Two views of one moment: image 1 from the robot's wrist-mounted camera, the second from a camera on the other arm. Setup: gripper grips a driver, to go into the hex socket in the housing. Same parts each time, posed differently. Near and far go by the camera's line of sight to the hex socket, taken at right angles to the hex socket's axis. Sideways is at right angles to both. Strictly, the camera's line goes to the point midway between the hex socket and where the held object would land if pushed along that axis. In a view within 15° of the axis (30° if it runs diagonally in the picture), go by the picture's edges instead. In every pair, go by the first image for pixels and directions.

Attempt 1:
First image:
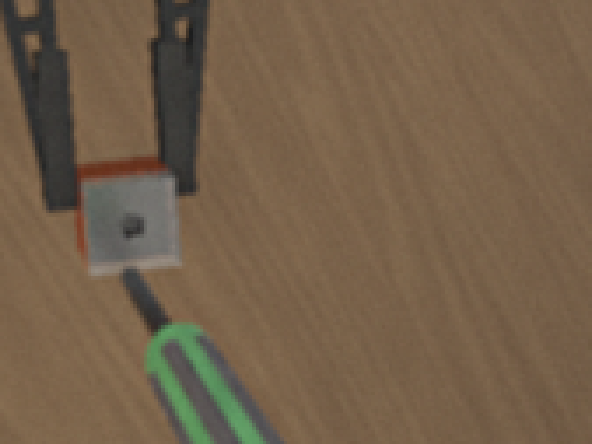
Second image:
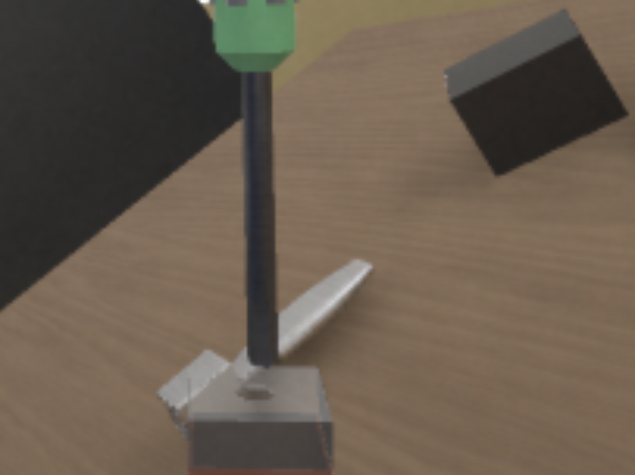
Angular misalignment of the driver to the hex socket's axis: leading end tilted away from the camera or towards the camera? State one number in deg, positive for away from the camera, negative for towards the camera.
-0.7
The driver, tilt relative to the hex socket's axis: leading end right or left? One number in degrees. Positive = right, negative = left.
-0.7
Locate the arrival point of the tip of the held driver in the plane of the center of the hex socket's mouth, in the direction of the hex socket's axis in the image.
(129, 276)

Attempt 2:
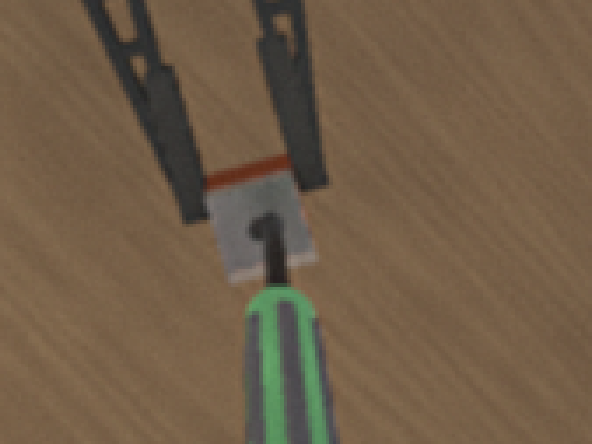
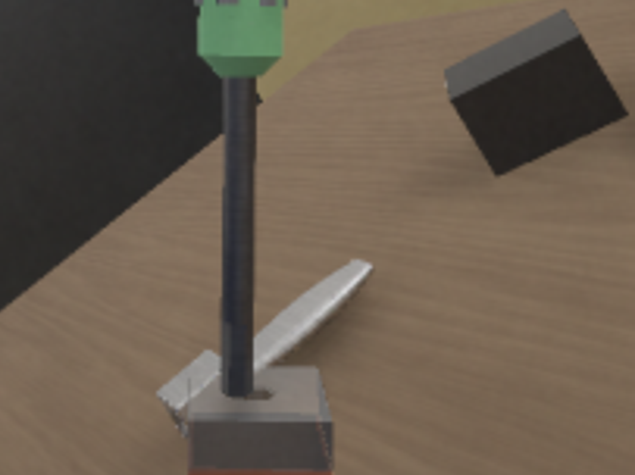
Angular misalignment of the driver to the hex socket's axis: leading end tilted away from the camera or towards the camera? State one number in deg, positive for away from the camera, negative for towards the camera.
-5.2
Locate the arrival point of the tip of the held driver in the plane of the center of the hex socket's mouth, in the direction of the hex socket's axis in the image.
(272, 220)
